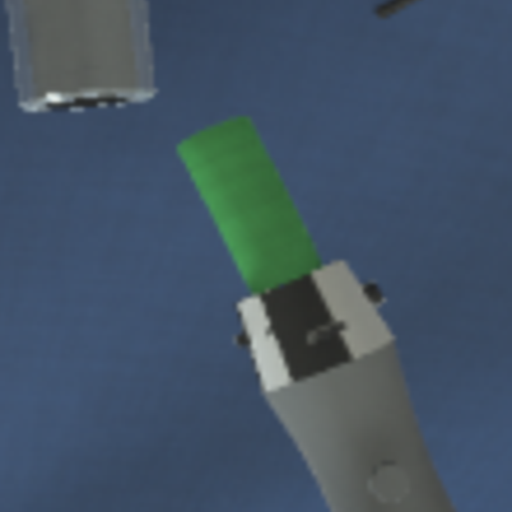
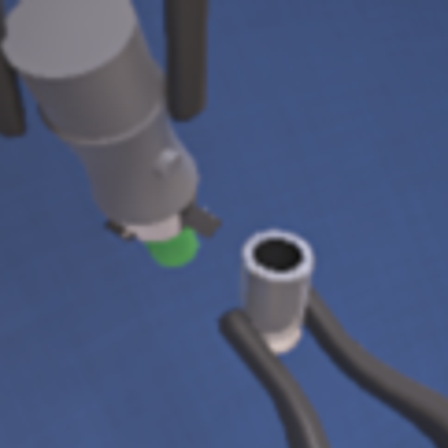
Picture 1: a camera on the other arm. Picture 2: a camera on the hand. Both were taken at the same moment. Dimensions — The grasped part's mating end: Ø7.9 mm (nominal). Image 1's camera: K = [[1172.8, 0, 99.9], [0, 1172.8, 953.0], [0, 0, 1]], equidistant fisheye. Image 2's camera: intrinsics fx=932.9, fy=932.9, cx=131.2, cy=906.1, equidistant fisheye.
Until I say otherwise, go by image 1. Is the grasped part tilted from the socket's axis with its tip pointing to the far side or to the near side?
far side

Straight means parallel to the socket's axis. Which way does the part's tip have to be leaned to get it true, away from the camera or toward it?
Toward

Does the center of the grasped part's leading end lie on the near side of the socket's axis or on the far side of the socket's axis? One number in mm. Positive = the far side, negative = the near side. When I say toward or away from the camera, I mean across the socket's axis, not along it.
+13.2

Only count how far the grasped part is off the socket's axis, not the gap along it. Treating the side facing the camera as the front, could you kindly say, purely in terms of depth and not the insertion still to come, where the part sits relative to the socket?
Behind it
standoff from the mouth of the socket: 2.8 mm
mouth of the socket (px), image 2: (278, 254)

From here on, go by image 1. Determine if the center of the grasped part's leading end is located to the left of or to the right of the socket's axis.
right

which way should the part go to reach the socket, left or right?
left

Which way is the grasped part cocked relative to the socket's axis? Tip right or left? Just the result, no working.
left
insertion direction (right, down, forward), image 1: [-0.10, -0.81, -0.58]
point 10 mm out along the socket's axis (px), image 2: (283, 216)
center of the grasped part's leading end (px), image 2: (173, 246)
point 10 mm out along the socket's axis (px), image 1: (99, 206)
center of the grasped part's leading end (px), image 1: (212, 131)
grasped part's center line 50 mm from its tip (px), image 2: (106, 103)
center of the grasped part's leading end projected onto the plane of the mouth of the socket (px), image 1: (209, 105)
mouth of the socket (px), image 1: (87, 102)
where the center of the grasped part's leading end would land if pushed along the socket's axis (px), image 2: (173, 257)

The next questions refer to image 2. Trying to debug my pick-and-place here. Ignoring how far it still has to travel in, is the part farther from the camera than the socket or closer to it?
Closer

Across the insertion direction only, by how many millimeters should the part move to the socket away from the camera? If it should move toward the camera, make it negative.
+2.5 mm
